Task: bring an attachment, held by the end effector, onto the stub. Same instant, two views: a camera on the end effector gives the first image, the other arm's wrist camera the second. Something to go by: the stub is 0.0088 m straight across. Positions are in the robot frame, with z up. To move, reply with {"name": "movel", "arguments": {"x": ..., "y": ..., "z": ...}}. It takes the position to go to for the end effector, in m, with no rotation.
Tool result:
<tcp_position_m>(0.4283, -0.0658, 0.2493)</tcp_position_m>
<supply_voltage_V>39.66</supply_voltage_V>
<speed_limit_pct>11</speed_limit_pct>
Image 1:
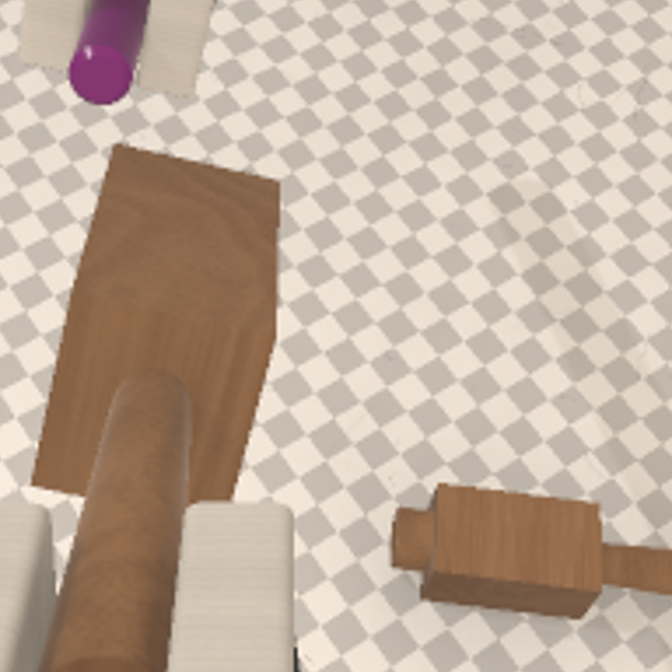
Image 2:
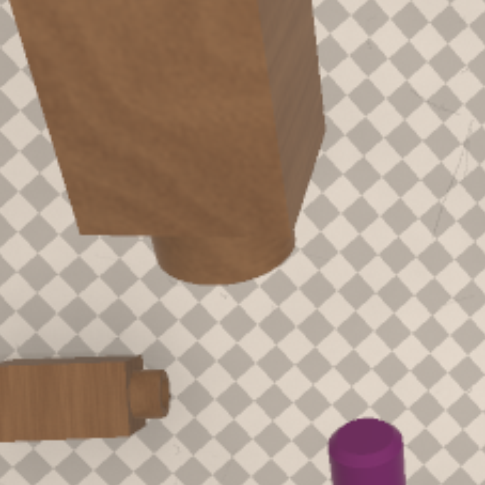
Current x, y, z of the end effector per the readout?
(0.4283, -0.0658, 0.2493)
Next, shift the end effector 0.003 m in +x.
{"name": "movel", "arguments": {"x": 0.4313, "y": -0.0658, "z": 0.2493}}
